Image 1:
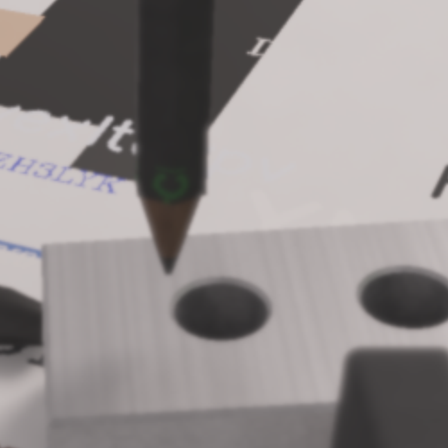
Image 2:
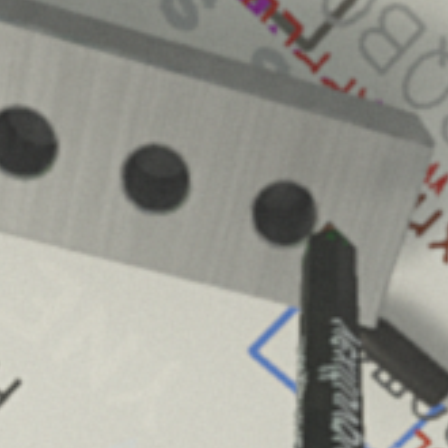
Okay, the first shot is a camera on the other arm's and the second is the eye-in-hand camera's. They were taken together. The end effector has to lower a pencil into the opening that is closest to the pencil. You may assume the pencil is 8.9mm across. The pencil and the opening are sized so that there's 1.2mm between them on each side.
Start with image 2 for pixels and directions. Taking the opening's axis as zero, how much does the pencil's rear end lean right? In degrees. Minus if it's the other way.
-6

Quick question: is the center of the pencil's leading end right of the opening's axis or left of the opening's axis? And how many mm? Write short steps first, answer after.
Leading end at [328, 223], opening at [285, 214]
Gap along the axis ≈ 7.7 mm
Pushed straight in, it lands at [325, 210]
Its miss has a component of 40.1 px right
Scale that way ≈ 5.83 px/mm
Offset = 40.1 / 5.83 = 6.9 mm
=> Right, 6.9 mm

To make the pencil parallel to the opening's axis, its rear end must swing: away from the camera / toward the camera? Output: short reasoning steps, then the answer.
If it were straight, the pencil would be seen about 18° from end-on
It's seen about 24° from end-on
Its rear end leans 24 - 18 = 6° away from the camera, so its leading end points toward the camera
=> Toward
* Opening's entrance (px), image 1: [220, 307]
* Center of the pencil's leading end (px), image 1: [168, 273]
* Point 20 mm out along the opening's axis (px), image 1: [222, 168]
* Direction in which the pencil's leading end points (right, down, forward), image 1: [0.03, 0.85, 0.52]
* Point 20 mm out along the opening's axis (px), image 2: [291, 252]
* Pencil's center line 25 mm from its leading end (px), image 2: [329, 293]
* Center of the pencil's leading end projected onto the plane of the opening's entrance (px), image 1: [168, 324]

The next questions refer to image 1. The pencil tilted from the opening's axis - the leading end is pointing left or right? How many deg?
Left, 2°

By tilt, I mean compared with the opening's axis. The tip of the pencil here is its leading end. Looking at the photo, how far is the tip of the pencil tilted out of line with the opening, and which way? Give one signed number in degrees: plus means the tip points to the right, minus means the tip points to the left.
-2°

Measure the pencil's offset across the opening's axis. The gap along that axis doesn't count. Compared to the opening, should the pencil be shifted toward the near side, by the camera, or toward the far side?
Toward the far side, 3.2 mm.
